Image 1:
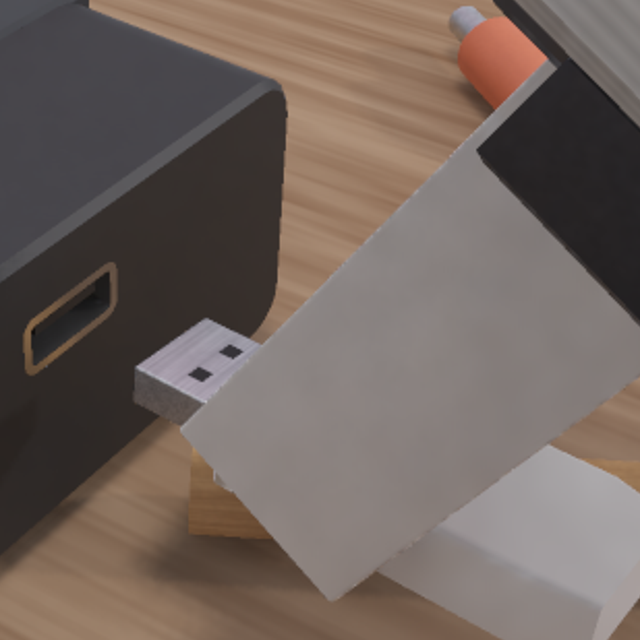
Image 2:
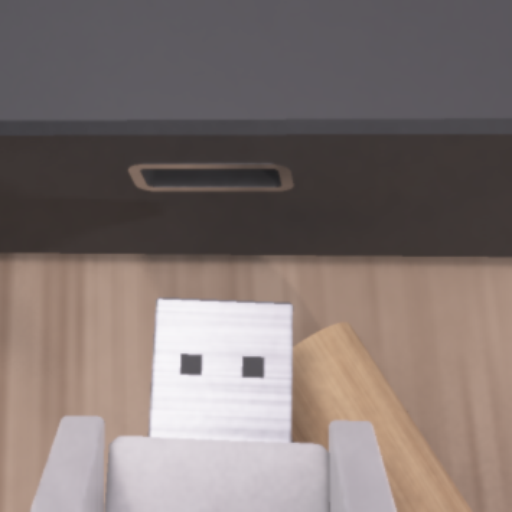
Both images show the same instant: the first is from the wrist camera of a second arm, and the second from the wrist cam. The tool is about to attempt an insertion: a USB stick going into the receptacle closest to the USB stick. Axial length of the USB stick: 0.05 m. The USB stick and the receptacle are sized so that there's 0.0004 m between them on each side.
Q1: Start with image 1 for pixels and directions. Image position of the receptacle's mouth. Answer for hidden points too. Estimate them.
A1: (71, 317)
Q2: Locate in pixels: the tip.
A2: (169, 358)
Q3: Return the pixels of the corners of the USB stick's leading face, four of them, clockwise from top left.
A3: (133, 365), (205, 316), (201, 351), (131, 402)
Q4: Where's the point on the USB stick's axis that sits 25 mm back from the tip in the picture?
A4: (379, 464)
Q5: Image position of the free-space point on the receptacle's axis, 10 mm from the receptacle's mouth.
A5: (146, 356)
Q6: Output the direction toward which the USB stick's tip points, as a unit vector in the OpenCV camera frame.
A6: [-0.78, -0.37, 0.50]
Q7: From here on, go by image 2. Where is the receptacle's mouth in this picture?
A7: (211, 177)
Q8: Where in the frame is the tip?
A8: (224, 305)
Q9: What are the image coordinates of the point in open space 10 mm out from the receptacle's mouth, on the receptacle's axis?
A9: (206, 284)
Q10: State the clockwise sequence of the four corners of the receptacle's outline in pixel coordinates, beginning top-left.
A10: (138, 167), (278, 167), (282, 187), (148, 186)
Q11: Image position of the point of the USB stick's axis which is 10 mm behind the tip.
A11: (220, 423)
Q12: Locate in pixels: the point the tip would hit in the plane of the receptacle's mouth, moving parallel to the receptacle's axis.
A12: (229, 179)
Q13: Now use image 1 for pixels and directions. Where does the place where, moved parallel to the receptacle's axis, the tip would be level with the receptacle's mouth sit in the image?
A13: (81, 313)
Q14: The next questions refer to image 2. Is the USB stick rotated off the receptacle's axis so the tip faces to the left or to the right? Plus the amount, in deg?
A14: 0°
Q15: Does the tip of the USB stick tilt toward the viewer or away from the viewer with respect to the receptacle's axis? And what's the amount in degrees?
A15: 0°
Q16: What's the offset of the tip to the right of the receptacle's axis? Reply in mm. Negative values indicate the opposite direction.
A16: 1.7
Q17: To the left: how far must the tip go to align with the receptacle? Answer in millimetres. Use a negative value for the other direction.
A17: 1.7
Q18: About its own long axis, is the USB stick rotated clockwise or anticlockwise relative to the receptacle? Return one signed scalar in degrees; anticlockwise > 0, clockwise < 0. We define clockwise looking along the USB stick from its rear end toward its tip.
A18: -6
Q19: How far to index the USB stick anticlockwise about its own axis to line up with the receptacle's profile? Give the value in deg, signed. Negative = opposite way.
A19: 6
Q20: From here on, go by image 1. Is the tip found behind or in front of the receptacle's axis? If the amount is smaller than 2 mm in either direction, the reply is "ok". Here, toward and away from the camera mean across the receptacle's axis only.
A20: ok
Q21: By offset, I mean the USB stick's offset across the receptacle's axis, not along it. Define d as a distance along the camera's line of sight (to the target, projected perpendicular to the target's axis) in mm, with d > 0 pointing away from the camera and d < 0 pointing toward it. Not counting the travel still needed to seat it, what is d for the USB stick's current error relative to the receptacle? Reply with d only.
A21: 1.4
